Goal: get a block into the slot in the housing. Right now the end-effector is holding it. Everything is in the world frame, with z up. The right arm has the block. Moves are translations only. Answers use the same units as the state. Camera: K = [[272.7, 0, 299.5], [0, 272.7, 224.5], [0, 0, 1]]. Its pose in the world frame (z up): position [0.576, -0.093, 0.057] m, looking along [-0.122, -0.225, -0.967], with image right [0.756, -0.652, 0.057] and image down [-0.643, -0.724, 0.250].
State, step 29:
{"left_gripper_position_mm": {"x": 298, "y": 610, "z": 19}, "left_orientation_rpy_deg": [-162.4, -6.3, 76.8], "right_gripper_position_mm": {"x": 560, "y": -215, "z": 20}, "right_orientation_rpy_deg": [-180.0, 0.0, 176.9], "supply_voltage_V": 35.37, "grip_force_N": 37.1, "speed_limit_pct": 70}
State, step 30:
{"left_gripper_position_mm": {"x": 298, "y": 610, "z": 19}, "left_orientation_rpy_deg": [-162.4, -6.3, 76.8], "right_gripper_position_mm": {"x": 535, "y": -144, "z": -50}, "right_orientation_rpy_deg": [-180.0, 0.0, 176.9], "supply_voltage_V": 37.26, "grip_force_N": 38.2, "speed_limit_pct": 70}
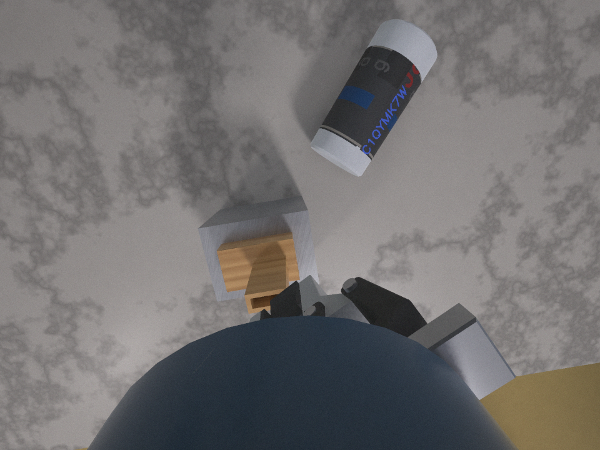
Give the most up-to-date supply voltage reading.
37.26 V

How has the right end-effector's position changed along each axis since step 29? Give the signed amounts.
{"x": -25, "y": 71, "z": -70}

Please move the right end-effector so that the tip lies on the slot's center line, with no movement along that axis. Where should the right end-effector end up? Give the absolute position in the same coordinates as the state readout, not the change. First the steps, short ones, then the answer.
Now at {"x": 535, "y": -144, "z": -50}
Move by {"x": -14, "y": -1, "z": 0}
x: 535 - 14 = 521
y: -144 - 1 = -145
z: -50 + 0 = -50
So: {"x": 521, "y": -145, "z": -50}

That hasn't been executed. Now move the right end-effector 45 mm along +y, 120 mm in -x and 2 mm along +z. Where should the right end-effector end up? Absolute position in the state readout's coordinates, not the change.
{"x": 415, "y": -99, "z": -48}
